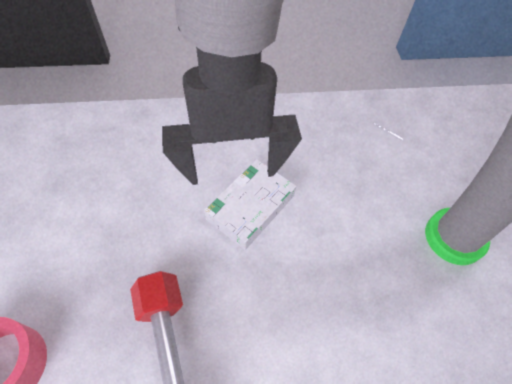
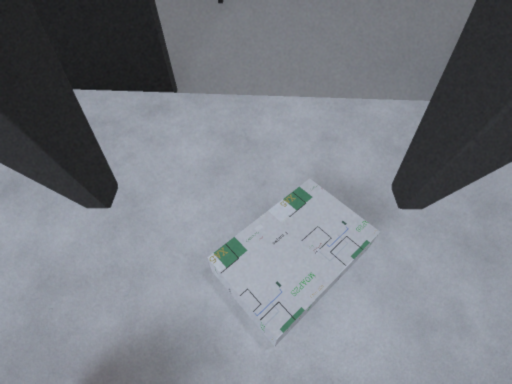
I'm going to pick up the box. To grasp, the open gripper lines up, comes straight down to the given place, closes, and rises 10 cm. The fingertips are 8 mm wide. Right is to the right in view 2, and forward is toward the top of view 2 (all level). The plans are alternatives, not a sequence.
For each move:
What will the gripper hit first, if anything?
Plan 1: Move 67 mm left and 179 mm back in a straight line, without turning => Nothing
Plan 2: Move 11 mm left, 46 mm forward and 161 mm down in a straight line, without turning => The box
